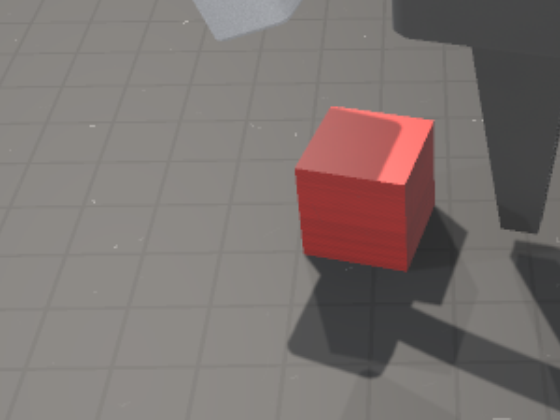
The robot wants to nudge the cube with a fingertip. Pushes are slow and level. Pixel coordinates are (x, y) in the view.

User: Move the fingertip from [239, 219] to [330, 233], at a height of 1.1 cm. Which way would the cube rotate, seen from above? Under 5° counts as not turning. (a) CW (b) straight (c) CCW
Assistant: c
